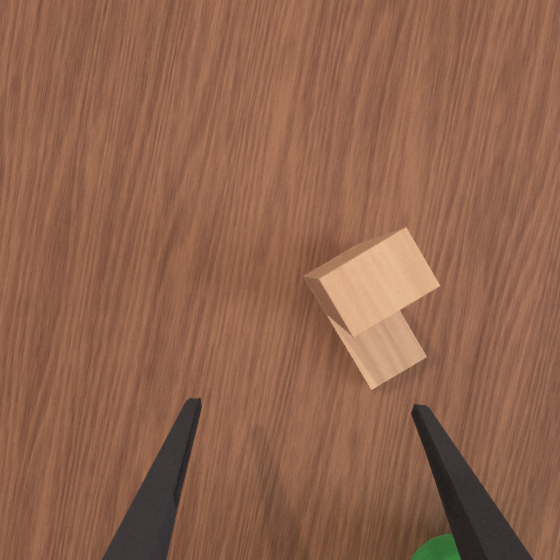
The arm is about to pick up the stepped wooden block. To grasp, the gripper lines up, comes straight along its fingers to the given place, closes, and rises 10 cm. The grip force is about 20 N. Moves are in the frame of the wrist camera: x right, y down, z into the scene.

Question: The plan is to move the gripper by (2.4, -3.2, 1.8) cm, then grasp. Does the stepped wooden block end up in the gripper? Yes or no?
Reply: No
